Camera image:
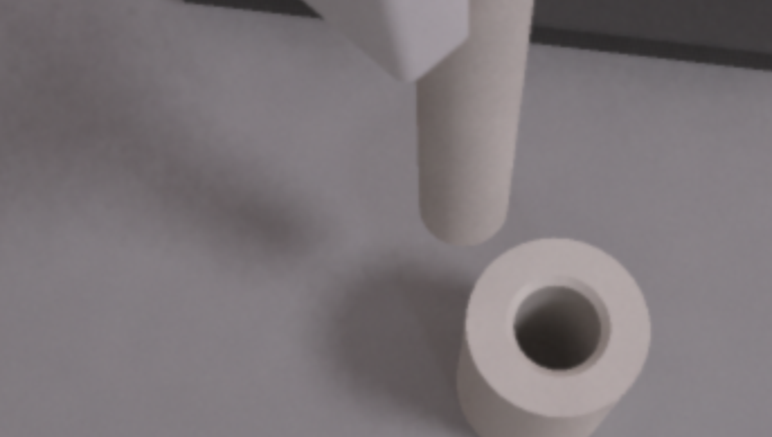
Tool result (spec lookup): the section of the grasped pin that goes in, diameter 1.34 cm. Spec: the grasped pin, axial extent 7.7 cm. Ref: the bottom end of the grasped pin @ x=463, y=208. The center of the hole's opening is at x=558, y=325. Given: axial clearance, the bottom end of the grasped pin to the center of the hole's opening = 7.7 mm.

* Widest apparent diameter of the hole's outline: 89 px
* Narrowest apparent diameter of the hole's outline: 84 px
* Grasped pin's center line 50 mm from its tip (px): x=472, y=9
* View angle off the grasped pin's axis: 27 degrees
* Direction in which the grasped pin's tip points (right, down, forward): [-0.02, 0.43, 0.90]
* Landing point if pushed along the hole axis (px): x=461, y=226

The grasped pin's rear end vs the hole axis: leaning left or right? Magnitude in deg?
Left, 2 degrees

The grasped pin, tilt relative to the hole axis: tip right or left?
Right

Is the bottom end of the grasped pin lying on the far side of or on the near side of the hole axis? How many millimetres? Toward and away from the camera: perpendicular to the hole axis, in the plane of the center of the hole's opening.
Far side, 11.8 mm

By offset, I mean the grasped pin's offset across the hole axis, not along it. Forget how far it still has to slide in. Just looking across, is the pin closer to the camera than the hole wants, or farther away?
farther away

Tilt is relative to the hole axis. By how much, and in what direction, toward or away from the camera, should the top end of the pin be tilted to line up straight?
5° toward the camera
